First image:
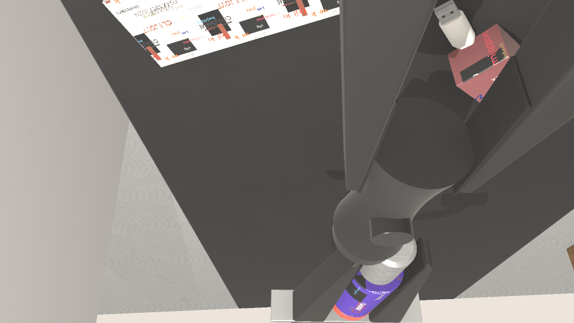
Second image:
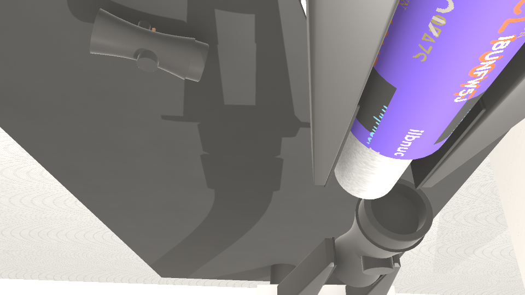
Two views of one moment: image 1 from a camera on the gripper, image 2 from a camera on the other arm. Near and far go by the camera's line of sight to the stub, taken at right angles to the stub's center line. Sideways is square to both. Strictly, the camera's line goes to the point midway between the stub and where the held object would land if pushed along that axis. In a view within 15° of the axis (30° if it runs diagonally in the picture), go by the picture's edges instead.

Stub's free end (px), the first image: (395, 243)
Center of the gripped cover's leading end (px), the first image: (364, 233)
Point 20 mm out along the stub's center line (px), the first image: (407, 228)
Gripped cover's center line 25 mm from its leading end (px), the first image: (379, 209)
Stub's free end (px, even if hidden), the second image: (363, 173)
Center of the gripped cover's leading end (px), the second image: (398, 207)
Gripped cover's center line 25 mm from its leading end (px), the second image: (380, 229)
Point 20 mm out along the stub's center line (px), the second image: (350, 196)
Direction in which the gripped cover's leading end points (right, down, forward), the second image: [0.04, -0.51, -0.86]
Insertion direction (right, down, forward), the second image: [0.04, -0.51, -0.86]
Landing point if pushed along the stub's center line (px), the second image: (419, 183)
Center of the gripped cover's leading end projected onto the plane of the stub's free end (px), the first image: (354, 250)

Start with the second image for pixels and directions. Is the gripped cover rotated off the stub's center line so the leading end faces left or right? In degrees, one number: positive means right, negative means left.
0

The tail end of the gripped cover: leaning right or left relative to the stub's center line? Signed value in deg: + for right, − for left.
0

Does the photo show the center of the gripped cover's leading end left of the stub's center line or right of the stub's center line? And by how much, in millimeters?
17.4 mm right

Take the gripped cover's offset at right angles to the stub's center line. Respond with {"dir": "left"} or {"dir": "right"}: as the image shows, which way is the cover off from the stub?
{"dir": "right"}

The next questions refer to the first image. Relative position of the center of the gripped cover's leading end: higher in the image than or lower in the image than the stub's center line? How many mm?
3.4 mm lower

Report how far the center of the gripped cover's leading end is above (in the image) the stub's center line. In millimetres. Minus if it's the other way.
-3.4
